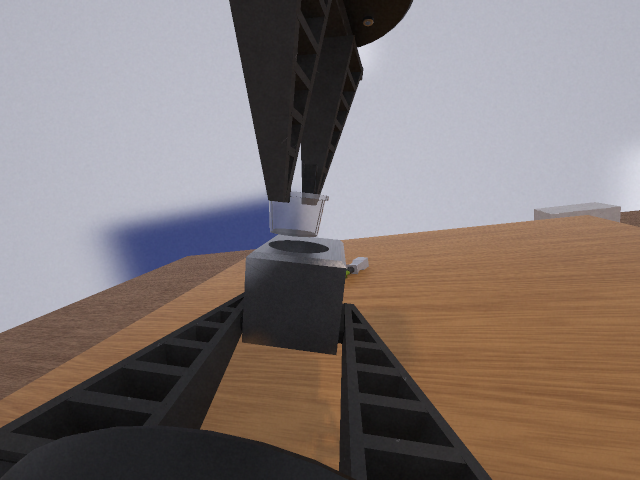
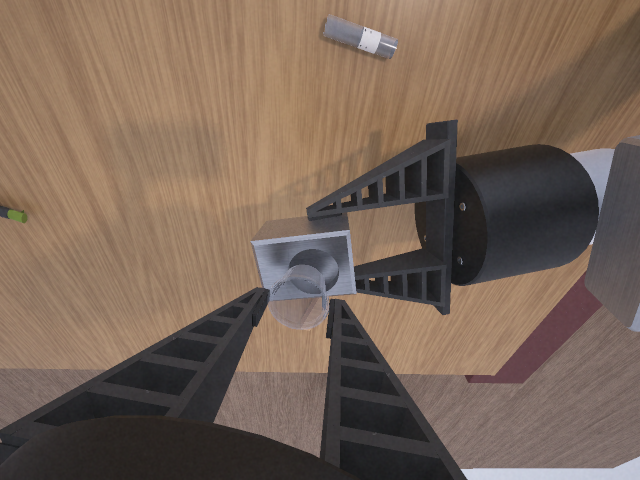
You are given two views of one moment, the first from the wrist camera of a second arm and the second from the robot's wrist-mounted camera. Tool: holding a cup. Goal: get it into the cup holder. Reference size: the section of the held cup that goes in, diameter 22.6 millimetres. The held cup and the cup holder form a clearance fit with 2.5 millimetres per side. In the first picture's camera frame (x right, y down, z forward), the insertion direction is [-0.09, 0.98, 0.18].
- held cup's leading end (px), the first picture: (293, 233)
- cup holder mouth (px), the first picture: (299, 246)
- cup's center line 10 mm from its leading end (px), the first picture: (295, 212)
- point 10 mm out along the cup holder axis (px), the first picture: (300, 224)
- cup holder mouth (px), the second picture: (313, 272)
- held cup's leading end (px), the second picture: (304, 283)
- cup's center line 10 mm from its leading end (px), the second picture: (301, 293)
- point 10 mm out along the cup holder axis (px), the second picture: (311, 281)
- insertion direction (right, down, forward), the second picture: [0.08, -0.37, 0.93]
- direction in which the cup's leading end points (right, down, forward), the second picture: [0.12, -0.37, 0.92]
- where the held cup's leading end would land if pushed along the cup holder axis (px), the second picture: (305, 279)
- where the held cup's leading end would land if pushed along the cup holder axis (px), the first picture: (293, 243)
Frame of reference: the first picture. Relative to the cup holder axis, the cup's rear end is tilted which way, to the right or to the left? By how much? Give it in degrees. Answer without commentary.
1 degree right
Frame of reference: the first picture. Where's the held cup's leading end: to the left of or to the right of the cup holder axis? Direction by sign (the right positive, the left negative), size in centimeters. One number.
-0.29
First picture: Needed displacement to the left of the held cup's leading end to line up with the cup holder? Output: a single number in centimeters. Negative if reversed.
-0.29
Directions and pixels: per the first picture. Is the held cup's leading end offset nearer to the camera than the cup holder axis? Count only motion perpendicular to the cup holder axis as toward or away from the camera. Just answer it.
no
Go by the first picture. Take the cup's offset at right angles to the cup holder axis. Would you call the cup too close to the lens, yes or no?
No
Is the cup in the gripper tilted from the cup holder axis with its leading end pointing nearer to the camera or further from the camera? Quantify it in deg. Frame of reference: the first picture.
3 degrees nearer
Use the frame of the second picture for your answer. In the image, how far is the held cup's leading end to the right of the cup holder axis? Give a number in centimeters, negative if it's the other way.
-0.39
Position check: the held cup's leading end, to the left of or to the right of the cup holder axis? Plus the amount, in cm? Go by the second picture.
0.39 cm left
